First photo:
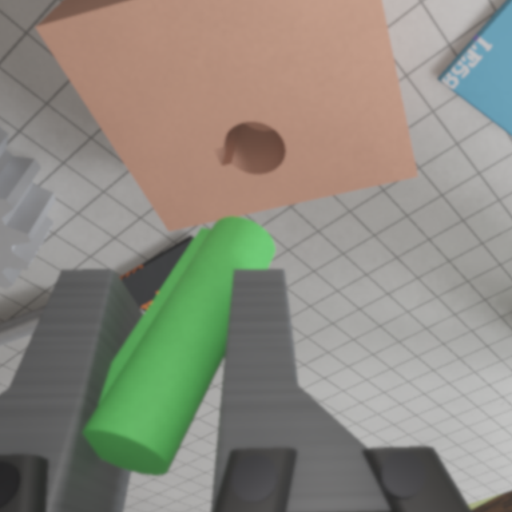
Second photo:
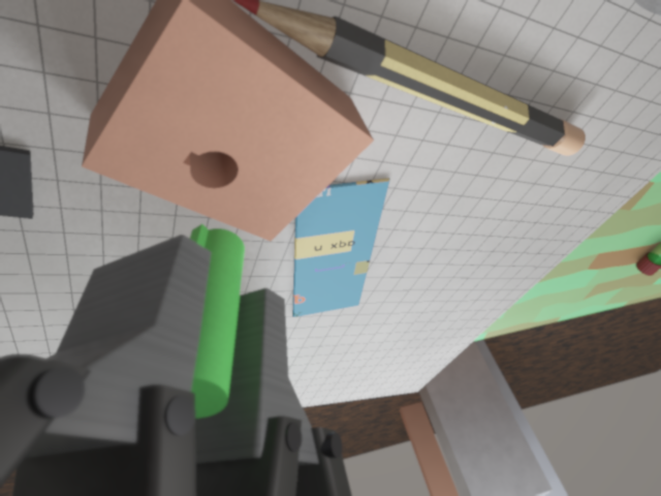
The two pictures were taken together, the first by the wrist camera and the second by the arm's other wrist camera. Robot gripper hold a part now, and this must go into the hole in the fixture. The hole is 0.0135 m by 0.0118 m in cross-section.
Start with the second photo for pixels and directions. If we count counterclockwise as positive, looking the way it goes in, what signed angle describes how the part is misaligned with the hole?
-16°
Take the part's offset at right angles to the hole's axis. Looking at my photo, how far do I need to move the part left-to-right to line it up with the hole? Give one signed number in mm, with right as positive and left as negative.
+1.1 mm
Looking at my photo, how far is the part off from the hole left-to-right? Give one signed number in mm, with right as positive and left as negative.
-1.1 mm
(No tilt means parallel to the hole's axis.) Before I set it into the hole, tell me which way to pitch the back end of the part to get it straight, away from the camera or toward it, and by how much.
Away from the camera by 11°
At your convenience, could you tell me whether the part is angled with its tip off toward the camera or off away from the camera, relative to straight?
Away
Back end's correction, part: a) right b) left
a
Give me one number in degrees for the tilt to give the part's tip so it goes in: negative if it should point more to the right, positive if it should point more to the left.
+11°
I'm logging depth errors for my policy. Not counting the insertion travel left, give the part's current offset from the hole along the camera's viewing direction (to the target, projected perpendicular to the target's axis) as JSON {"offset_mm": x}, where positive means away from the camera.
{"offset_mm": 1.4}
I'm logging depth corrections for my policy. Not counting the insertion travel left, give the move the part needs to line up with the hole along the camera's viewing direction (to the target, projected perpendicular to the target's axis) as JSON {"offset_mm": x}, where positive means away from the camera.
{"offset_mm": -1.4}
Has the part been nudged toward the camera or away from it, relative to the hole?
Away from it
